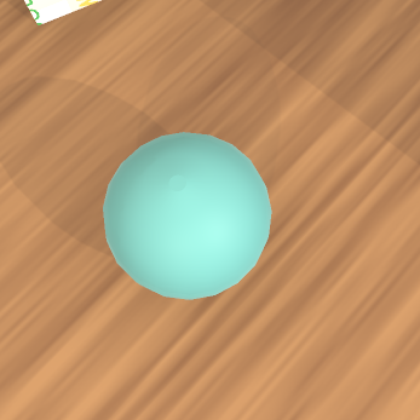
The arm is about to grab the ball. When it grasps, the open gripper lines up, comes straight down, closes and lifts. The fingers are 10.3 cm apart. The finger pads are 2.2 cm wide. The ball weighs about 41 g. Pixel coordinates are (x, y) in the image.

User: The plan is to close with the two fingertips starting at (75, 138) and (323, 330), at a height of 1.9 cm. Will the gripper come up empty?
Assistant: No.
